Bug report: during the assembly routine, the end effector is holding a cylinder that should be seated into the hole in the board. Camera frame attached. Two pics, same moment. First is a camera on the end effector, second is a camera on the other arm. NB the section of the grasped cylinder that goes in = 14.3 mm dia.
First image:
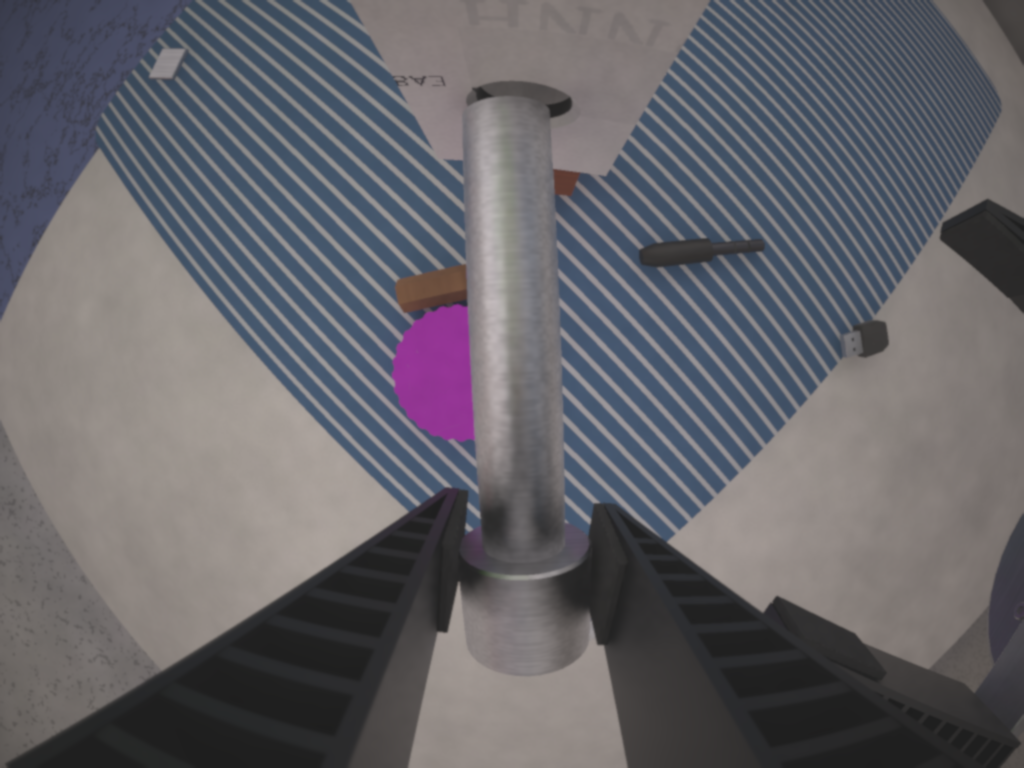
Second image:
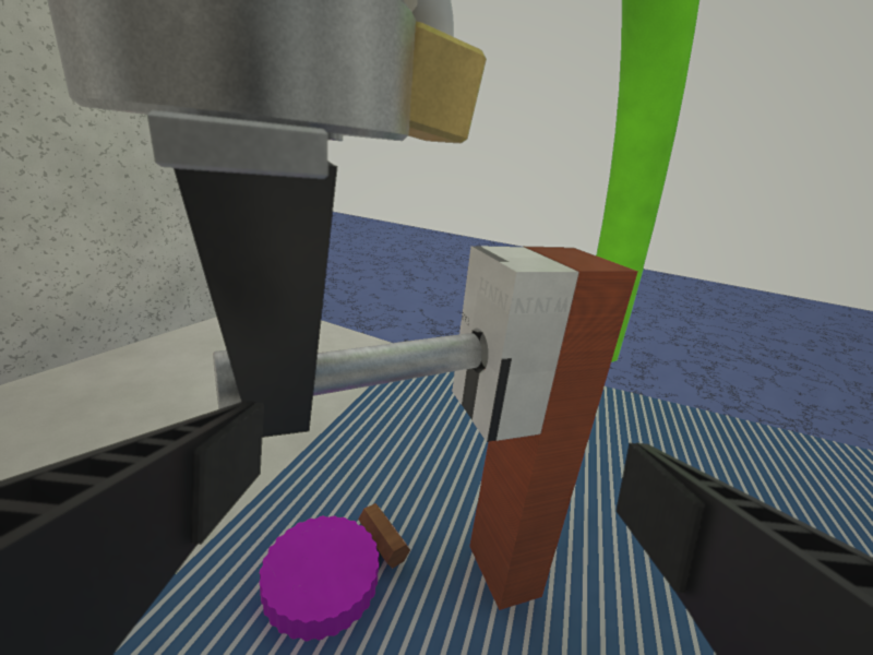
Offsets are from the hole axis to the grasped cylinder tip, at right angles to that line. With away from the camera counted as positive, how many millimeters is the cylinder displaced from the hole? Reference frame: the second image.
3 mm
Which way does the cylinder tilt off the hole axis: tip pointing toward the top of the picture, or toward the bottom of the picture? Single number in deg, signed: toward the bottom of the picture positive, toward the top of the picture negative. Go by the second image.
-4
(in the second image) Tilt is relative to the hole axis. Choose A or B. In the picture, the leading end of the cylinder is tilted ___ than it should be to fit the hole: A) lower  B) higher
B
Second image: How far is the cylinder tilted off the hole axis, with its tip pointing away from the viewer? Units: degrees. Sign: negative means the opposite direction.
8
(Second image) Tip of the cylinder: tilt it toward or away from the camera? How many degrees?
Toward, 8°
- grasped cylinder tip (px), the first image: [505, 115]
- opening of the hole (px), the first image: [523, 107]
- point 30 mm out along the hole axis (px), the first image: [501, 285]
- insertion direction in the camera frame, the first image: [0.11, -0.98, -0.14]
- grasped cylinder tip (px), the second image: [472, 350]
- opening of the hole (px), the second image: [477, 350]
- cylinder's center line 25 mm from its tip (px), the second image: [417, 358]
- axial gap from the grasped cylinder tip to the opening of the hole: 1 mm
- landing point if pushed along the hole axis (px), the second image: [474, 350]
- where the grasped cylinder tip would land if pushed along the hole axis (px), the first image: [506, 108]
